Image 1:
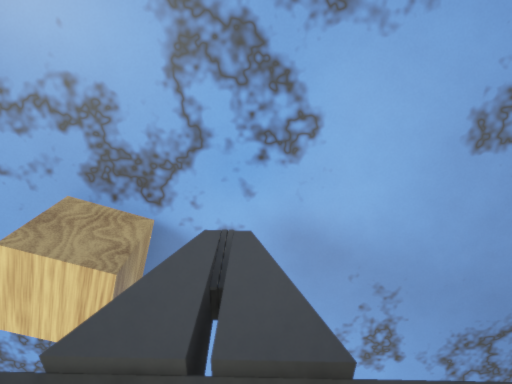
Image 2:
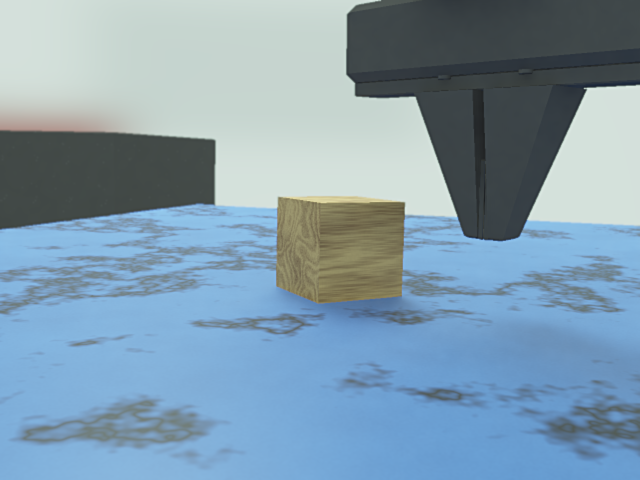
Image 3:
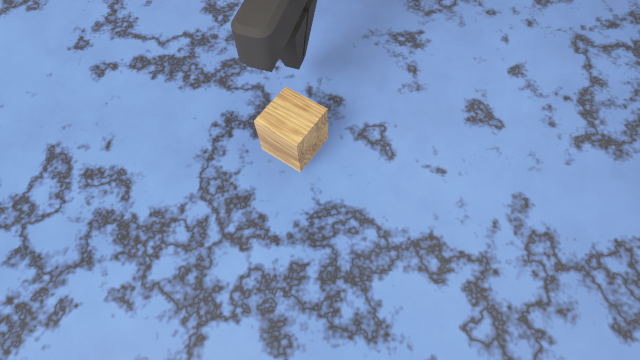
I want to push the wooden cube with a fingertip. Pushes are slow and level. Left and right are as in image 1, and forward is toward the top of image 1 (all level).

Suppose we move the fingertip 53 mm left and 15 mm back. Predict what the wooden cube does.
It slides, and turns counterclockwise by about 15° (seen from above).
